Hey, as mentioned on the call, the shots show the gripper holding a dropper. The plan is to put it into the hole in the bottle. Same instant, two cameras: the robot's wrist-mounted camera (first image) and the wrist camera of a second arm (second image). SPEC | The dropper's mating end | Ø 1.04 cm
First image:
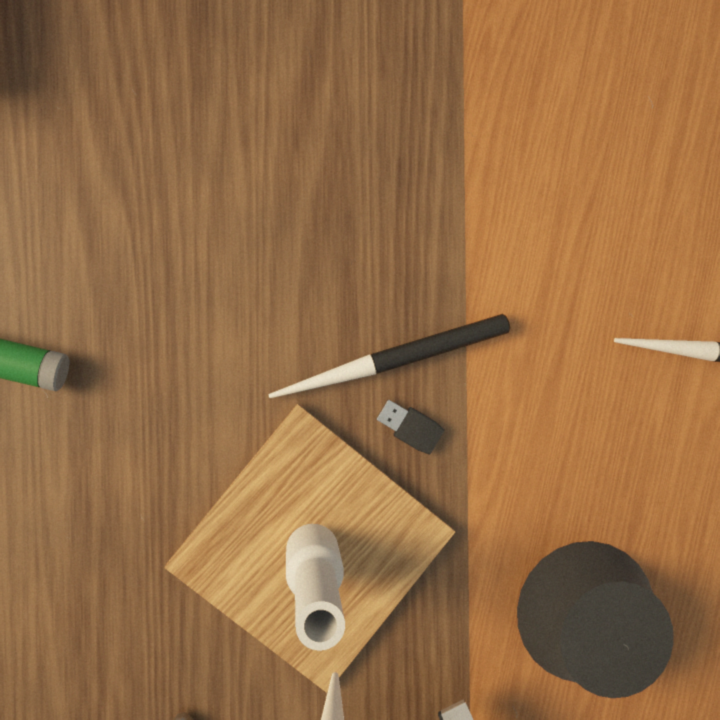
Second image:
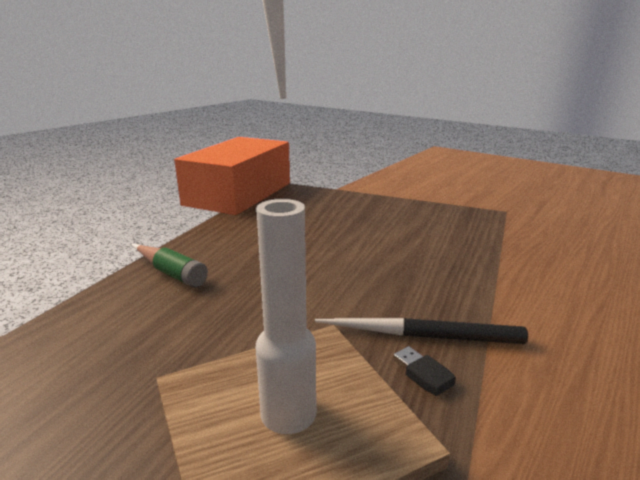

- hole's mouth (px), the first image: (320, 625)
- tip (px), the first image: (335, 675)
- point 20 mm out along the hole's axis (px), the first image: (322, 648)
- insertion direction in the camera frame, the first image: [-0.09, -0.02, 1.00]
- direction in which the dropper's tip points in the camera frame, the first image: [-0.01, -0.02, 1.00]
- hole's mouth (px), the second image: (280, 207)
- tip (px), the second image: (283, 98)
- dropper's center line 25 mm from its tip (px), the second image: (274, 15)
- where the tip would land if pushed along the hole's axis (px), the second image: (286, 209)
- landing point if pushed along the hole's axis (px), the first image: (328, 627)
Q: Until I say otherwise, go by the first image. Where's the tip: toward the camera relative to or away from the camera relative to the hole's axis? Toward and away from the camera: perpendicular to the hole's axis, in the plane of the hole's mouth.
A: away
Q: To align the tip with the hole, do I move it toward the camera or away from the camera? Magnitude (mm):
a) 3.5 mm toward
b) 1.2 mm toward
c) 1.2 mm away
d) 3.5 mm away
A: b
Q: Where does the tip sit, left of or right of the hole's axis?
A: right
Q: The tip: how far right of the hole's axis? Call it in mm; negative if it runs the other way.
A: 2.9
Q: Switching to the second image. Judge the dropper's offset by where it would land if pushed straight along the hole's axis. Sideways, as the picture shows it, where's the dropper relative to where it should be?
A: Too far right
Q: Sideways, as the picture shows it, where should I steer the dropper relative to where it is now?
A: Further left
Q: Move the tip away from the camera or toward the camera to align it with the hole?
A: away
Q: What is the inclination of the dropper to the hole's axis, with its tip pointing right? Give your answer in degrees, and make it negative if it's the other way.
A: 4
